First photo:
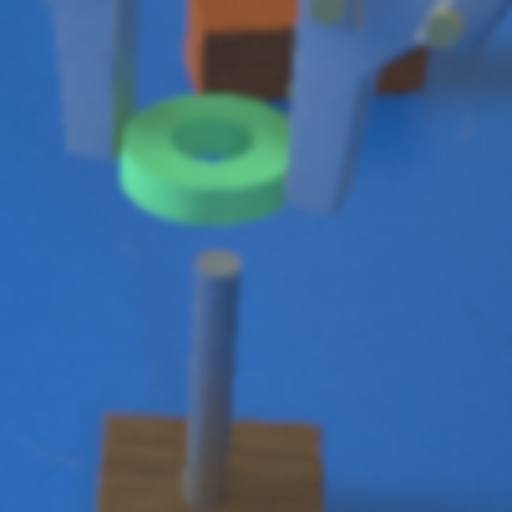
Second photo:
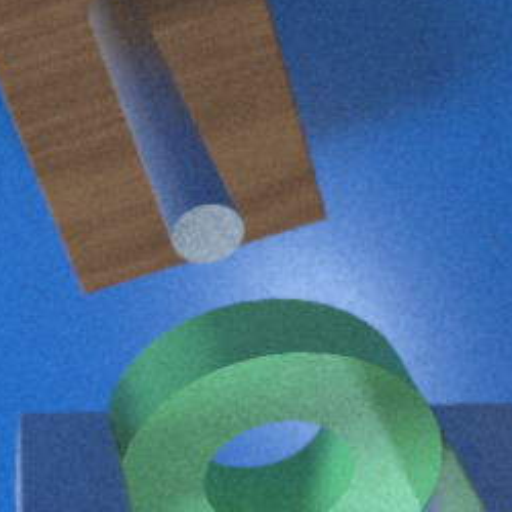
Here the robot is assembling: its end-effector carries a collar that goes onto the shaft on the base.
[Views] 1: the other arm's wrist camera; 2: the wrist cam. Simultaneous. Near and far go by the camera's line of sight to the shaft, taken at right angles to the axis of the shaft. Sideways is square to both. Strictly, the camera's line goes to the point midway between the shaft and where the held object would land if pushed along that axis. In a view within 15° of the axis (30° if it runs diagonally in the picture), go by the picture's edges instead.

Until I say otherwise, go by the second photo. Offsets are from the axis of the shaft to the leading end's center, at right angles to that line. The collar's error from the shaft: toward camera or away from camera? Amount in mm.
Away from camera, 4.6 mm.

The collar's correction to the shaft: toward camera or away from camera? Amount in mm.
Toward camera, 4.6 mm.

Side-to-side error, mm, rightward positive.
-2.3 mm
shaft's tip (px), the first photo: (218, 263)
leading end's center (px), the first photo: (209, 177)
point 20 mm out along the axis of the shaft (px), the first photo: (224, 155)
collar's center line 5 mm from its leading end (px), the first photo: (211, 148)
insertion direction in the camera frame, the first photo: [0.03, 0.80, 0.60]
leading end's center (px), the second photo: (254, 416)
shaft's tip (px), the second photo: (207, 234)
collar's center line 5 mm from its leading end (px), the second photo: (272, 461)
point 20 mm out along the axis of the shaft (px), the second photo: (268, 378)
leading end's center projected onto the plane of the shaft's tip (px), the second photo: (199, 275)
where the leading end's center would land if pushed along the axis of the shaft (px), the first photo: (204, 280)
